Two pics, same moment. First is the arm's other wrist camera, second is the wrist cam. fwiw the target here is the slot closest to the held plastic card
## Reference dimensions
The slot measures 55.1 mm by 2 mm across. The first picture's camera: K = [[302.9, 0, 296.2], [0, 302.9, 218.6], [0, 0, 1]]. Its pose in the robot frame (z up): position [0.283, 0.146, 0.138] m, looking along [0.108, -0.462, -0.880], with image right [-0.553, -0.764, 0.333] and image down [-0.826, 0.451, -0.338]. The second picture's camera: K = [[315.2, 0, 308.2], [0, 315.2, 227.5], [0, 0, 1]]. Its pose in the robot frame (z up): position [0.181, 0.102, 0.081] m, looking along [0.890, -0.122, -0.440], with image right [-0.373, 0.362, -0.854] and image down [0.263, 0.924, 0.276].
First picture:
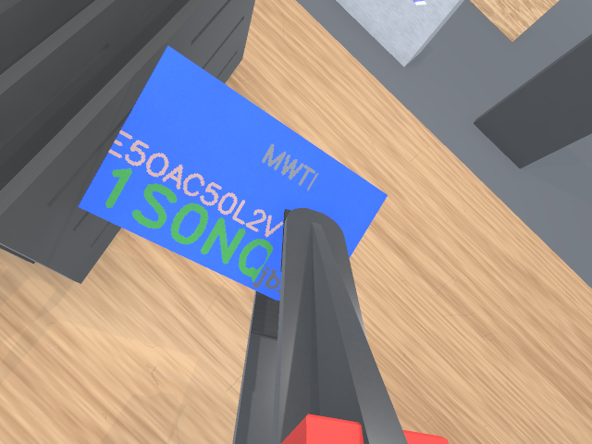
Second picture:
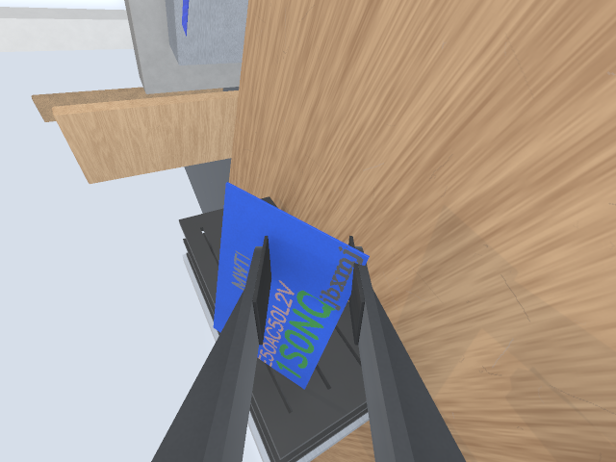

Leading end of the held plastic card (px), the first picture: [122, 127]
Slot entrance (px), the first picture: [113, 131]
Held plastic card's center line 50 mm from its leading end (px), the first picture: [268, 210]
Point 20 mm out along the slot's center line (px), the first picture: [176, 164]
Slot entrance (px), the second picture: [264, 358]
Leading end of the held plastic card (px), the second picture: [257, 356]
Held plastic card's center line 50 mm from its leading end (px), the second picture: [274, 289]
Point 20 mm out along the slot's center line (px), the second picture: [265, 338]
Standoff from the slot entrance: 0.0027 m
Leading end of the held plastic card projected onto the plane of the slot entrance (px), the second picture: [257, 359]
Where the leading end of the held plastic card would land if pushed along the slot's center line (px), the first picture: [113, 122]
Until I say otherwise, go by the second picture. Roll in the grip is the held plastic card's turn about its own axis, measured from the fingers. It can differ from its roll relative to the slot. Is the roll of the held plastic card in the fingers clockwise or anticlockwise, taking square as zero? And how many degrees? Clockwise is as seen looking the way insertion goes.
Clockwise, 28°
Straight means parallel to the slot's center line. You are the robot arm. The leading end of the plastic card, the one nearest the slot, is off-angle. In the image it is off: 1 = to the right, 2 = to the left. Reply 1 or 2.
2
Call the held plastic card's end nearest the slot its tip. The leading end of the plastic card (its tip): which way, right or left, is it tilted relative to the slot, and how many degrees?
Left, 7°
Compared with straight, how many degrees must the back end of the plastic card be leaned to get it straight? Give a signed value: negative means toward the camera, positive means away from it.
-5°
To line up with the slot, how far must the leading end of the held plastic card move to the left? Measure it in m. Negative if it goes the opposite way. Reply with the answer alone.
-0.0035
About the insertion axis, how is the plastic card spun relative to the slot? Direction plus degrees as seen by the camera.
CCW 30°
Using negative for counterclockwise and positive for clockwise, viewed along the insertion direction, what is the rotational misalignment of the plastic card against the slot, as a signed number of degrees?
-30°
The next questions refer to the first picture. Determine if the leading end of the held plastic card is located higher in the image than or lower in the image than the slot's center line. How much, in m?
Higher, 0.0025 m
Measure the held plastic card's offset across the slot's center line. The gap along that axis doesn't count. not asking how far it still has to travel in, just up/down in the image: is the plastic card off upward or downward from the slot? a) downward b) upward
b
